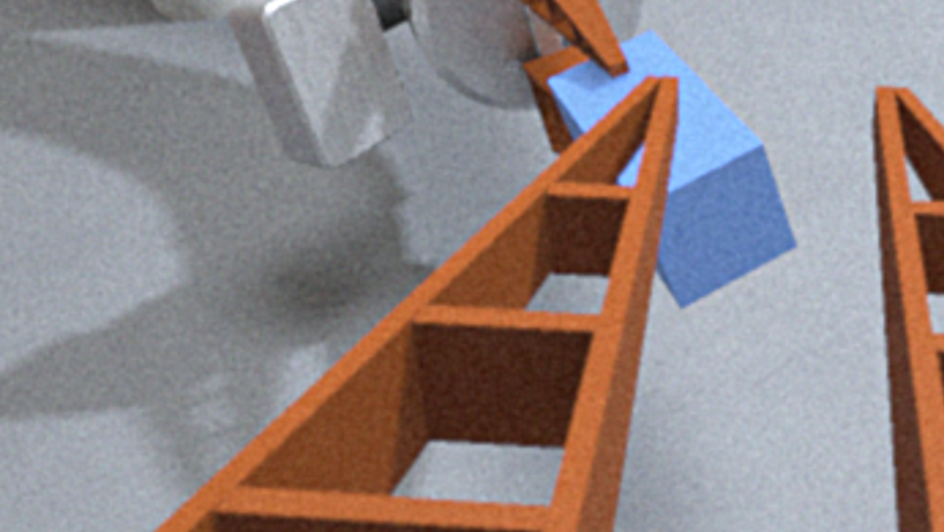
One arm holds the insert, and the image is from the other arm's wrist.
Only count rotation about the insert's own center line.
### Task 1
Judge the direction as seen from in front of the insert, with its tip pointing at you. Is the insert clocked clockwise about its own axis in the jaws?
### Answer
no
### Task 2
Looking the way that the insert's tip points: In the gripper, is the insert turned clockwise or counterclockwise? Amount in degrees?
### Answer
clockwise, 5.4°
